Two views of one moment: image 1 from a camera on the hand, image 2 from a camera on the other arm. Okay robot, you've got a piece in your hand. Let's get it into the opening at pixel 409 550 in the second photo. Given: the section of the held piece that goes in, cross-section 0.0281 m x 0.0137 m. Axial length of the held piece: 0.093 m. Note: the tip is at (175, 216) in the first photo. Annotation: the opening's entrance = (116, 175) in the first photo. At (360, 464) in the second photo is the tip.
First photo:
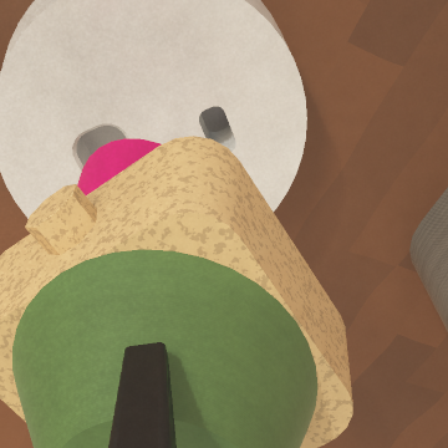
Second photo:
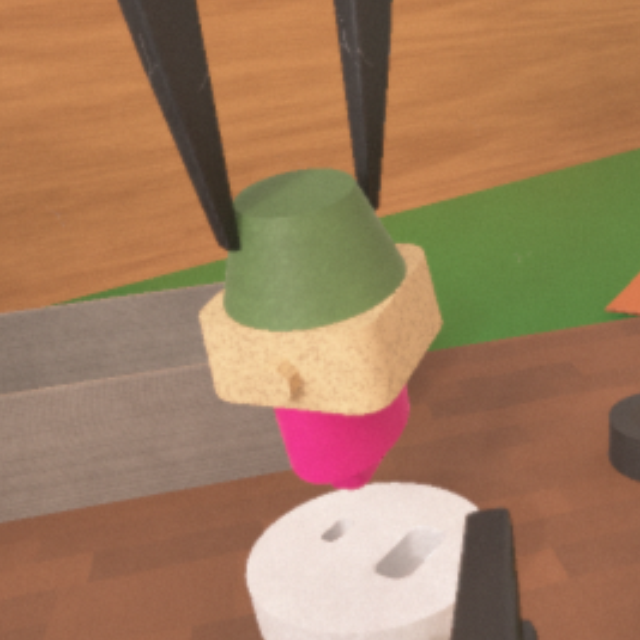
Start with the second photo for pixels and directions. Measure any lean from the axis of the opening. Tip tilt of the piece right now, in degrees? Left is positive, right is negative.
-3°
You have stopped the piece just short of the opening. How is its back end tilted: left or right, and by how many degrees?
Left, 3°
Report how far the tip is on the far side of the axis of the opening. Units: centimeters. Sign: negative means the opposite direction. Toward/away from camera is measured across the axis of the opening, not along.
1.06
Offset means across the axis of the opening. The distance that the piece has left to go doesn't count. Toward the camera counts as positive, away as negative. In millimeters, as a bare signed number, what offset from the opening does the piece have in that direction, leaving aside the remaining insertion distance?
-10.6
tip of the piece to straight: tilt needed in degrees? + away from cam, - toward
-7°
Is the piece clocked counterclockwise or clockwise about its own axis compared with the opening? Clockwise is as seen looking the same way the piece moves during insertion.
Counterclockwise
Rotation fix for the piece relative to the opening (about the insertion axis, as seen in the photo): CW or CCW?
CW
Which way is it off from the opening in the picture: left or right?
Left
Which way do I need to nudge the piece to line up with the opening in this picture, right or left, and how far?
Right, 11.8 mm
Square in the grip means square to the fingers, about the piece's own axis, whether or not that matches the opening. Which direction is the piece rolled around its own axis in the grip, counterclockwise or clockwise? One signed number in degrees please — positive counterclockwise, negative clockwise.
26
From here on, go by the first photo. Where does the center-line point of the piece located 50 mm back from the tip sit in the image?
(168, 332)
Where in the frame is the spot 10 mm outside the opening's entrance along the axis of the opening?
(116, 193)
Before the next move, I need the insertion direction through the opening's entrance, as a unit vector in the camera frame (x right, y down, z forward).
[-0.05, -0.70, 0.71]
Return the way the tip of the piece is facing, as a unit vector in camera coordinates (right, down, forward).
[0.04, -0.62, 0.78]
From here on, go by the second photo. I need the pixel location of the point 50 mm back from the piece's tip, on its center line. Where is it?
(328, 333)
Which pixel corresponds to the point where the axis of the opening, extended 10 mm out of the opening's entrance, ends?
(405, 527)
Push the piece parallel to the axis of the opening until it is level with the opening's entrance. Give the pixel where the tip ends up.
(372, 538)
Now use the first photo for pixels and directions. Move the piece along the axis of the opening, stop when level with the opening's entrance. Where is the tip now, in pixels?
(168, 155)
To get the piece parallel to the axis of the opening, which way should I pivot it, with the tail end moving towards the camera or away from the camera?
Away
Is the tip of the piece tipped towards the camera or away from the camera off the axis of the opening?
Away
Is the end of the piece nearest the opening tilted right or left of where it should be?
right
